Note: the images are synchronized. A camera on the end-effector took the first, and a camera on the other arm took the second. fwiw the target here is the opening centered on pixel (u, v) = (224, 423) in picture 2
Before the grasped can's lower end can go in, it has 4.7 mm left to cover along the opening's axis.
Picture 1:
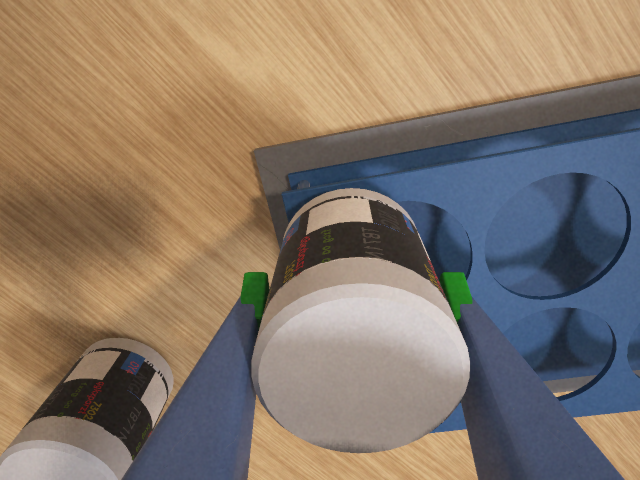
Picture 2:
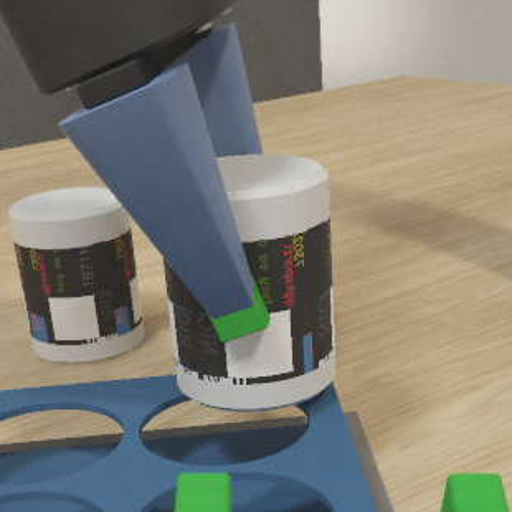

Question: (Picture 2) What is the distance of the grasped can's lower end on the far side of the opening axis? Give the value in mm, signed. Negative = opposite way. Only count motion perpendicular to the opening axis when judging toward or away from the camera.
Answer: 18.9
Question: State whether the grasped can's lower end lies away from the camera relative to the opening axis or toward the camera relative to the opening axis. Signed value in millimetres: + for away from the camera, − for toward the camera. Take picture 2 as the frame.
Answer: 18.9
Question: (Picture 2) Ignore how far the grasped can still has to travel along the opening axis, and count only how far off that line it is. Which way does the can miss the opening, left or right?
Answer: right
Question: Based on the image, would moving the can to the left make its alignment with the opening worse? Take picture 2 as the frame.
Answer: No
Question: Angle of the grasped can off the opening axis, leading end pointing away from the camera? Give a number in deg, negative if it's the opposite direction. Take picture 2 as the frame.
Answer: 0
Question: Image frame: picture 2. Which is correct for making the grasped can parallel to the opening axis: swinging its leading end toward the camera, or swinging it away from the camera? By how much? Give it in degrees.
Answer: 0°
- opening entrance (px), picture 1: [403, 264]
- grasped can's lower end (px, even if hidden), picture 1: [350, 251]
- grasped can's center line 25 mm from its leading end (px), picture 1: [353, 288]
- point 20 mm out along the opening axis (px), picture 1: [412, 292]
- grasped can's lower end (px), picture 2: [256, 379]
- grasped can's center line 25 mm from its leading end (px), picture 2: [251, 304]
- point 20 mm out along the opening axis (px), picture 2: [218, 361]
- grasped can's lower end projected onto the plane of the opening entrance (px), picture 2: [257, 393]
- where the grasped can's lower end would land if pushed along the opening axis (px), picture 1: [350, 245]
